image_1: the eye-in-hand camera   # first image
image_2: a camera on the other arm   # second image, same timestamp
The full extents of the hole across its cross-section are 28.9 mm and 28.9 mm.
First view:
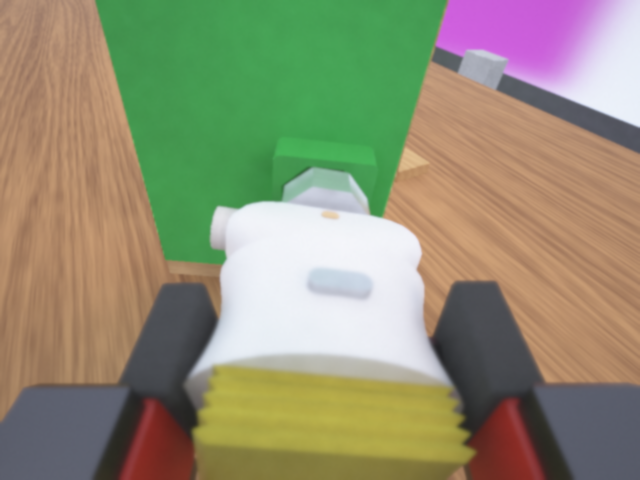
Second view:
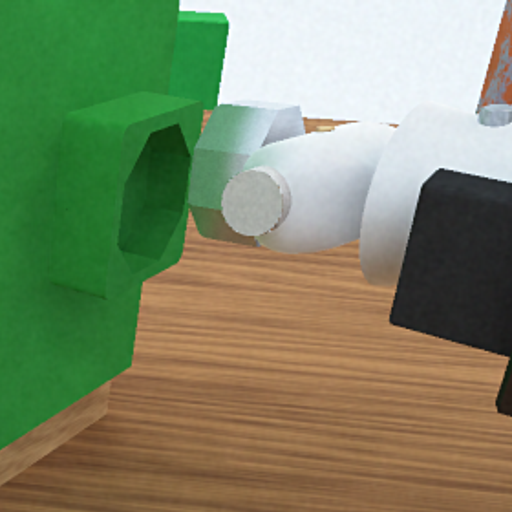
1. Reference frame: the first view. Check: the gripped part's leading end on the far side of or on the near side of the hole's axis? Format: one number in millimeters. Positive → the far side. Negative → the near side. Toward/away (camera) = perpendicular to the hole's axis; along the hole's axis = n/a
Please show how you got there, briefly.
The first view: tip at [323, 204], hole at [320, 203]
The second view: tip at [217, 168], hole at [155, 199]
Let g be the gap along the axis, d the offset away from the first view's camera, and s the offset to the right in the first view
s ≈ 0.8 mm
In the first view it looks 0.1 mm out along the axis: 0.58 g + 0.81 d = 0.1
In the second view it looks 10.2 mm out along the axis: 0.91 g + 0.17 d + 0.38 s = 10.2
Solving: g = 12.5 mm, d = -8.8 mm
=> -8.8

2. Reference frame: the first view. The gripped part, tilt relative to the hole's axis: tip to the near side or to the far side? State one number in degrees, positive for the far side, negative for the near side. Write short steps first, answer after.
If it were straight, the gripped part would be seen about 36° from end-on
It's seen about 32° from end-on
Its tail end leans 36 - 32 = 4° to the near side, so its tip points to the far side
=> +4
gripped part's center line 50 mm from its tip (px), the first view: [324, 339]
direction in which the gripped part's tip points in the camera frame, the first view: [0.00, -0.62, 0.78]
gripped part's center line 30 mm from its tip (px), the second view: [369, 189]
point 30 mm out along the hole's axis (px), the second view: [293, 231]
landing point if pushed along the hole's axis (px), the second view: [160, 156]
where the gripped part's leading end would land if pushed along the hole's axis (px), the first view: [323, 182]
